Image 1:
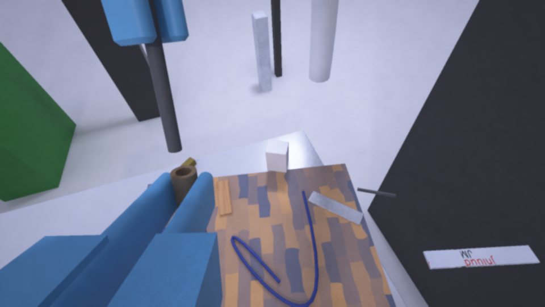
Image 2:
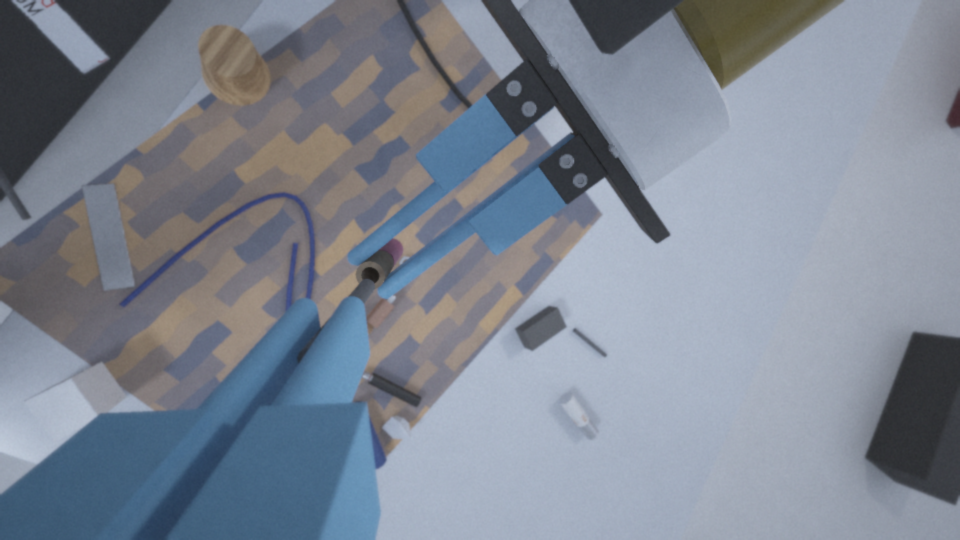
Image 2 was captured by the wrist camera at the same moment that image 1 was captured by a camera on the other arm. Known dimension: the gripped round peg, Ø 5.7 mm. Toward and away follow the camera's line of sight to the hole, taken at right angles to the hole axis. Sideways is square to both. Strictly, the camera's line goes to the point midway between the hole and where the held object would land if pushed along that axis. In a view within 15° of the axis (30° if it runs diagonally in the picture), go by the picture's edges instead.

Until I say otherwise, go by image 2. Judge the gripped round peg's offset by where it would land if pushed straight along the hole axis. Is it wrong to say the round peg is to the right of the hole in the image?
No
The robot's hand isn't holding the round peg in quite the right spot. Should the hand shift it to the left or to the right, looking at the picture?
It should shift it to the left.
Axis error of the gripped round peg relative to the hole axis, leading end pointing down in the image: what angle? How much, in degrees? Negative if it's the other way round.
0
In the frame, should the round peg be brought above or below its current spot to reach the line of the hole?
Above
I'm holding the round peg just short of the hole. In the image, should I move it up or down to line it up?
up
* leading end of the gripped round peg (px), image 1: (175, 149)
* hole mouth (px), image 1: (183, 171)
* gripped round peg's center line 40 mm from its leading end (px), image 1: (154, 47)
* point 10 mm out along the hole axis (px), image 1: (179, 151)
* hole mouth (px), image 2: (370, 275)
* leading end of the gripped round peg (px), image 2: (367, 286)
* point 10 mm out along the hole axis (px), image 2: (364, 282)
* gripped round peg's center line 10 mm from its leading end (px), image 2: (360, 294)
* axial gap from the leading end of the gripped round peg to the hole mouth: 10.9 mm
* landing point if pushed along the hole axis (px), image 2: (373, 278)
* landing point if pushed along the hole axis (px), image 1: (179, 171)
